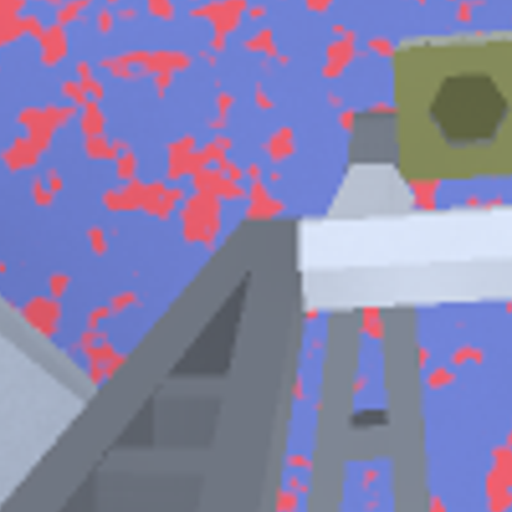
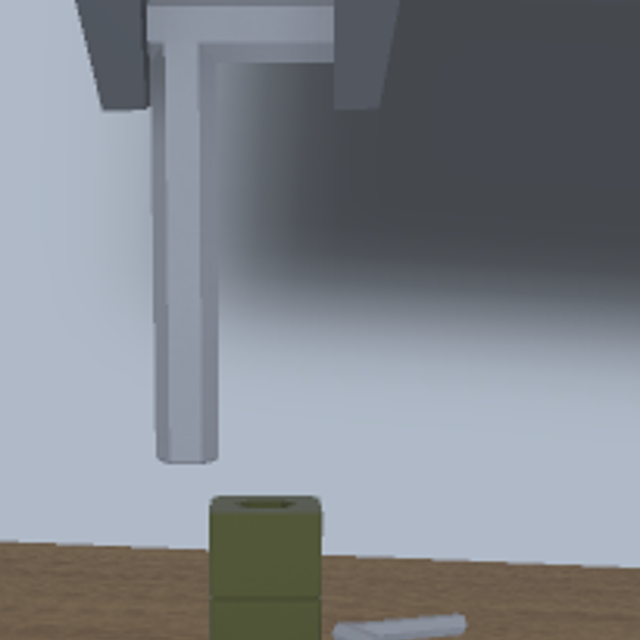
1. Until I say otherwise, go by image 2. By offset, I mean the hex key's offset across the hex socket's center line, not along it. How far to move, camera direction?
5.7 mm away from the camera.
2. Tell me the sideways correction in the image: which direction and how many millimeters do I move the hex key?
Right, 7.9 mm
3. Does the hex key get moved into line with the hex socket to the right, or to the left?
right
